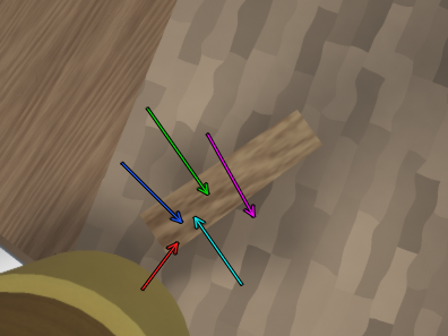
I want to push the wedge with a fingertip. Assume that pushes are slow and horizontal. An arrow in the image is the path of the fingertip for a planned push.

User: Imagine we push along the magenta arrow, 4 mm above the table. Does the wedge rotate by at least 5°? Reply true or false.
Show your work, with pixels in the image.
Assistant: The push goes from [207, 134] to [253, 215].
In the image, it goes mostly down.
The center of mass is at [216, 192].
The push's line passes right of the center of mass.
Pushing down, right of the center of mass, turns it clockwise.
Answer: true
